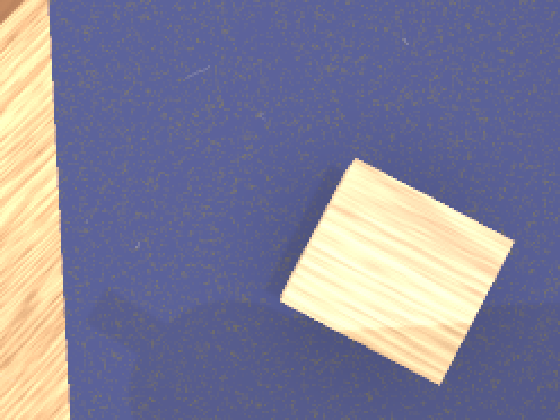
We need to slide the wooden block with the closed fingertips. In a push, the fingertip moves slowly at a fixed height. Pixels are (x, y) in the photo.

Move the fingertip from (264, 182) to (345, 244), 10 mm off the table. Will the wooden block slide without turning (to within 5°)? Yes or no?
Yes
